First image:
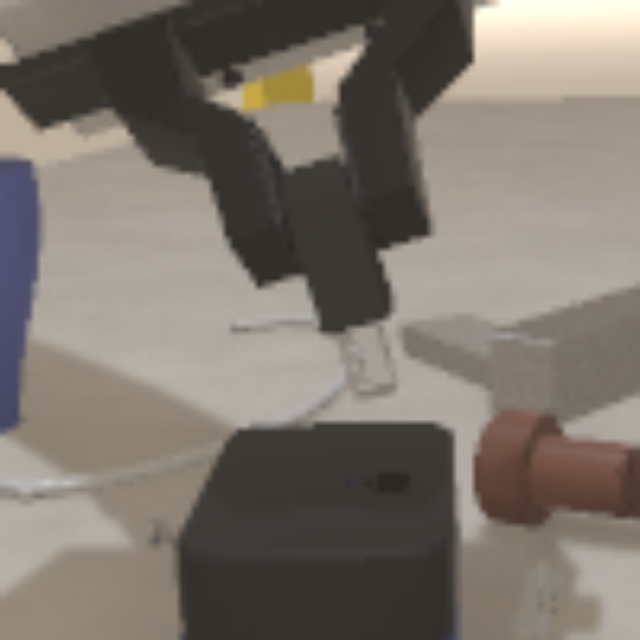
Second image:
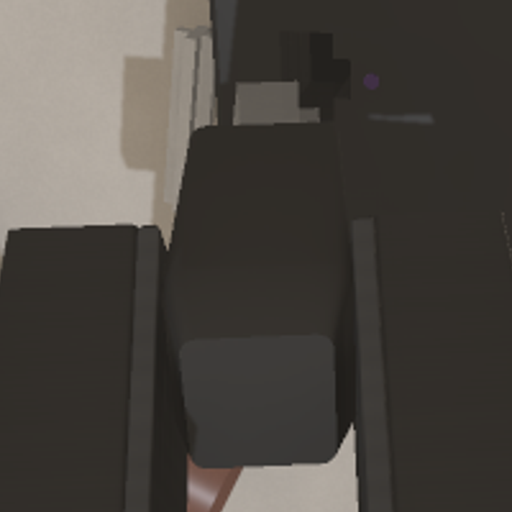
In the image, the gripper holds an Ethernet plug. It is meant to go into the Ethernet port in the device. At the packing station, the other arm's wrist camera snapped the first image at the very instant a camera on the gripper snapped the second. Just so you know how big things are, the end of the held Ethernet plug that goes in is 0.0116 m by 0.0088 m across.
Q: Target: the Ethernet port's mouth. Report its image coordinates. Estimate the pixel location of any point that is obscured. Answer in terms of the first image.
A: (391, 483)
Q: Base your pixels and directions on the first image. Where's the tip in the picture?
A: (382, 390)
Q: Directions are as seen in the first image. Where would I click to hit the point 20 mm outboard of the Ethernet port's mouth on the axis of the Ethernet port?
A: (388, 391)
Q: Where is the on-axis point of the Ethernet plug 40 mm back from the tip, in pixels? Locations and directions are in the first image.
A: (322, 201)
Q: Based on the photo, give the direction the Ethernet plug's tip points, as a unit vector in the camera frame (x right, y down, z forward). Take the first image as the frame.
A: [0.30, 0.92, 0.25]
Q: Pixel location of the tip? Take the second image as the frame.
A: (270, 129)
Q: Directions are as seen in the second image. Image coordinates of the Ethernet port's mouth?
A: (307, 76)
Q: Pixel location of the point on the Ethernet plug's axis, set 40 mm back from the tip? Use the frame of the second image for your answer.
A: (262, 342)
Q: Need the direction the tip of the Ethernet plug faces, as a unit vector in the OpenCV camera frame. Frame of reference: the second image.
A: [-0.04, -0.44, 0.90]
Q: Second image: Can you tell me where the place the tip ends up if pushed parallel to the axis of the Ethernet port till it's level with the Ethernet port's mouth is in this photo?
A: (315, 71)
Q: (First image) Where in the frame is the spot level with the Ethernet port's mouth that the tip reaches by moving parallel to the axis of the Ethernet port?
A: (386, 484)
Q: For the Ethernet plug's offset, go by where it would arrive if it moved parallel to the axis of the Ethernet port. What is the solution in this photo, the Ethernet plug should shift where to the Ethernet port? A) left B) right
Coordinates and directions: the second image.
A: A
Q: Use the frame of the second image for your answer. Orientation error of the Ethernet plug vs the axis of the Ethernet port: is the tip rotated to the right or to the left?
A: Left
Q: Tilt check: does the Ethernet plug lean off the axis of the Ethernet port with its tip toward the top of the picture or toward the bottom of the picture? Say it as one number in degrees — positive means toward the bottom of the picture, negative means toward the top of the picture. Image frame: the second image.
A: -3
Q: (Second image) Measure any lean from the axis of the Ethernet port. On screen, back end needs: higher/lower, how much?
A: Higher, 3°
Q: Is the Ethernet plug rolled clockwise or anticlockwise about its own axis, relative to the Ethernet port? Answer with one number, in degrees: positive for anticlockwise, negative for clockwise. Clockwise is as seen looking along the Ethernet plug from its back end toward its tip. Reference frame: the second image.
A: 0
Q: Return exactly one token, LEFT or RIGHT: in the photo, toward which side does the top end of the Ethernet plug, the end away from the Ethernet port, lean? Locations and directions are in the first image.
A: LEFT
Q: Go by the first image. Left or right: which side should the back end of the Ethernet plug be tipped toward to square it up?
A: Right
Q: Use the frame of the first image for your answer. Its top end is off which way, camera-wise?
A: Away from the camera.
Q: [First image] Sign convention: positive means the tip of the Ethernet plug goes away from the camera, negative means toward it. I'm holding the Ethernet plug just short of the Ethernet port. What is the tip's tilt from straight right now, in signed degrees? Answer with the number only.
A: -4
